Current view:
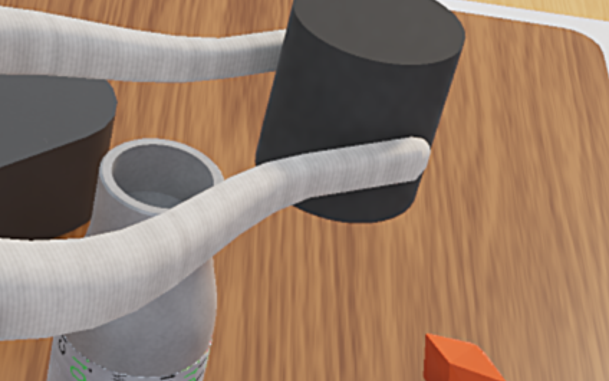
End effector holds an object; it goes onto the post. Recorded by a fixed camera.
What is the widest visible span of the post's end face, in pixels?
127 px

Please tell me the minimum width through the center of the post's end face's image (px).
76 px

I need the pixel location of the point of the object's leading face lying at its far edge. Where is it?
x=340, y=132

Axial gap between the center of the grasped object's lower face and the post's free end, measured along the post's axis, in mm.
12 mm

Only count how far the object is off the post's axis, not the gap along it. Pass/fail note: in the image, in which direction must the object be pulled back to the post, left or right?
Left

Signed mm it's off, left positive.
-25 mm

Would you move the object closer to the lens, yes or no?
No

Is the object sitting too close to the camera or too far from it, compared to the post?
Too close

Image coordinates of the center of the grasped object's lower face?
x=334, y=175

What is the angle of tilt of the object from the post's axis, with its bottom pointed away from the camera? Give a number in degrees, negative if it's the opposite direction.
-3

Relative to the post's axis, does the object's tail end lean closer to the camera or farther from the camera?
Farther

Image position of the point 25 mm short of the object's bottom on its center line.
x=375, y=30

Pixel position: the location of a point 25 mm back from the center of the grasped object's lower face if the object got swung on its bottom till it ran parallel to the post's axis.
x=372, y=34
